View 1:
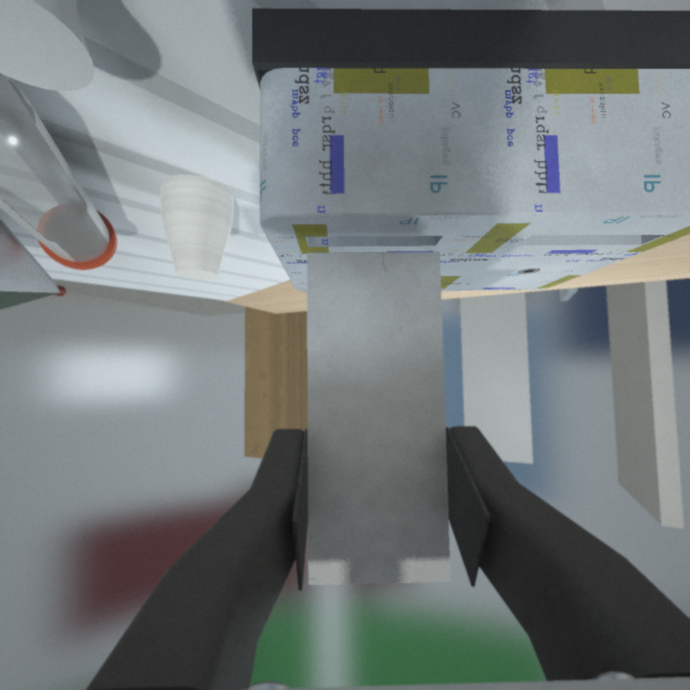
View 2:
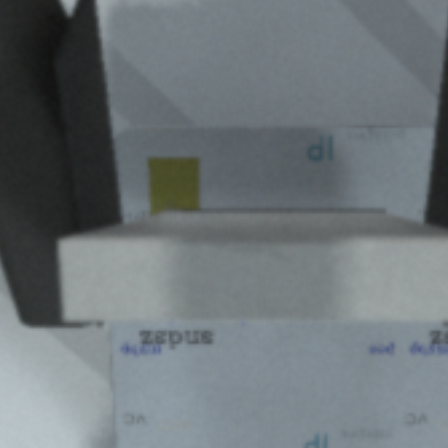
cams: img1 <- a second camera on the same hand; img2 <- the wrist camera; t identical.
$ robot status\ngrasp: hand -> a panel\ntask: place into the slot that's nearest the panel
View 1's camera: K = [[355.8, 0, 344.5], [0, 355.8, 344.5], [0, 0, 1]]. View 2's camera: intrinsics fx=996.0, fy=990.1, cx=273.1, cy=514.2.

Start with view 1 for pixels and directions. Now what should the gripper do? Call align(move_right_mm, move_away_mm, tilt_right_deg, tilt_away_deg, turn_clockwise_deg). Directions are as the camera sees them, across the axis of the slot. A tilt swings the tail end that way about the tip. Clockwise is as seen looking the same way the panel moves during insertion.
align(0.3, 0.4, 0, 0, 0)

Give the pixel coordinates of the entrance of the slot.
[373, 241]

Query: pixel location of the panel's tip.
[372, 255]

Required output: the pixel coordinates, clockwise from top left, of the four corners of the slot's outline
[305, 236], [443, 235], [435, 245], [308, 246]

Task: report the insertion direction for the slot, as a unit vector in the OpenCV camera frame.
[-0.01, -1.00, 0.07]

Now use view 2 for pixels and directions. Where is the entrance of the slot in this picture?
[275, 233]

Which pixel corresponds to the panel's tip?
[273, 233]

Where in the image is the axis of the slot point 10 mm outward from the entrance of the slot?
[275, 237]

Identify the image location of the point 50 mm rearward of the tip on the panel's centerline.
[273, 253]

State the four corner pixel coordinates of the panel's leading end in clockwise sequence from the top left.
[164, 212], [382, 212], [381, 253], [165, 253]

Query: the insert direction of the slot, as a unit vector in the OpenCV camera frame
[0.00, -0.33, 0.95]

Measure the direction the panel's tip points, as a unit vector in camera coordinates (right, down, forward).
[0.00, -0.32, 0.95]

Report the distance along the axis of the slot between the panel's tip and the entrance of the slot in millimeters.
4 mm

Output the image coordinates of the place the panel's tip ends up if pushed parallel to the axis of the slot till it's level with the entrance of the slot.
[273, 231]

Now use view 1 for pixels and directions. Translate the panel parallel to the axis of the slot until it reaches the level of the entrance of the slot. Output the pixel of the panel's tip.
[372, 241]
